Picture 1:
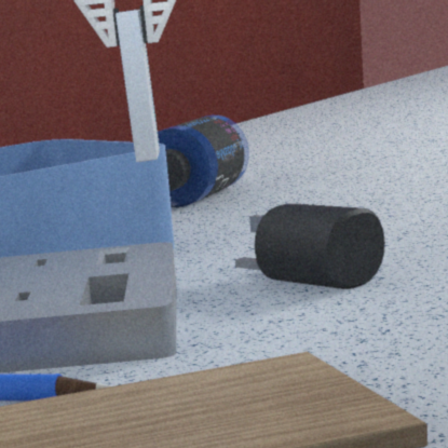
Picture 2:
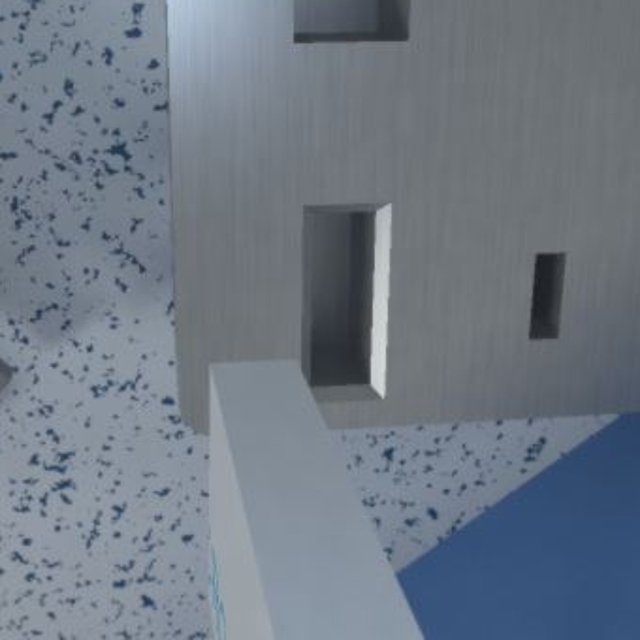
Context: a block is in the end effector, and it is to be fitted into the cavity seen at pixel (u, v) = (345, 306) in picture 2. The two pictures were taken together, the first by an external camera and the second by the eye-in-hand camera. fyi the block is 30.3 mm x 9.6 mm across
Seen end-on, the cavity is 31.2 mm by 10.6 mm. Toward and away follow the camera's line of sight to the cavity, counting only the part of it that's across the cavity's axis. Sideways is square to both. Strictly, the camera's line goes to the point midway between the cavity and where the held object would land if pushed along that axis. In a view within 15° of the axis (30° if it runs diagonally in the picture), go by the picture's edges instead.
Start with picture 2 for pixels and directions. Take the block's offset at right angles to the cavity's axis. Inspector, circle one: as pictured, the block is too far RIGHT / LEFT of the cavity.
Left
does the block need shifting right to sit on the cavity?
yes
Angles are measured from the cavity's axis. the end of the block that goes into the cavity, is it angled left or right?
left
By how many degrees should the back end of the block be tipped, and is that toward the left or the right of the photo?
2°, toward the left.
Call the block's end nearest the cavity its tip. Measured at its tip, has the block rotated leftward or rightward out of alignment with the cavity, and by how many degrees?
Leftward, 2°
